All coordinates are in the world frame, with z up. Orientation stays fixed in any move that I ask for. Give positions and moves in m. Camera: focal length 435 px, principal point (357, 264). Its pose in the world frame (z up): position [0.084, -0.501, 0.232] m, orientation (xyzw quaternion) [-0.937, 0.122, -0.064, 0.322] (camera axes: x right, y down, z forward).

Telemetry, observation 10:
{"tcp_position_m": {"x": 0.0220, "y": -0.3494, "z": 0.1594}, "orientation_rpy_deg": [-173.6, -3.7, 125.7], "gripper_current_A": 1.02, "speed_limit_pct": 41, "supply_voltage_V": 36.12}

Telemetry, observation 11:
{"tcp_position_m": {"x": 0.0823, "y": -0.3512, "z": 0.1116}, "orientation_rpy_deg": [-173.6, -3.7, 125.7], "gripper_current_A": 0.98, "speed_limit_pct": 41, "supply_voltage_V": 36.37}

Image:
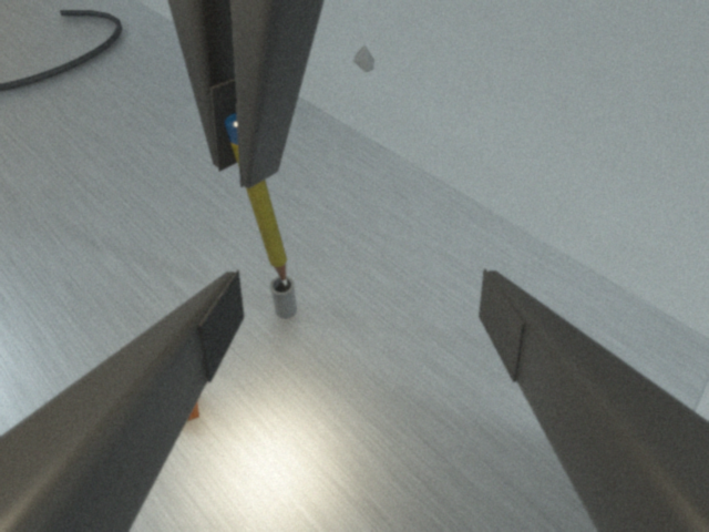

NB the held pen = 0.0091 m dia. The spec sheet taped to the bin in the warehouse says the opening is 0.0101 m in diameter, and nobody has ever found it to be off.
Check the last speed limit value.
41%
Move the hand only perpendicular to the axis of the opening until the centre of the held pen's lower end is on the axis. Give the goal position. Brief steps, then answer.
Now at {"x": 0.0823, "y": -0.3512, "z": 0.1116}
Move by {"x": -0.0018, "y": 0.0018, "z": 0.0000}
x: 0.0823 - 0.0018 = 0.0805
y: -0.3512 + 0.0018 = -0.3494
z: 0.1116 + 0.0000 = 0.1116
Final answer: {"x": 0.0805, "y": -0.3494, "z": 0.1116}
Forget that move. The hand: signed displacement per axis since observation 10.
{"x": 0.0603, "y": -0.0018, "z": -0.0478}
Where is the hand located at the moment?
{"x": 0.0823, "y": -0.3512, "z": 0.1116}
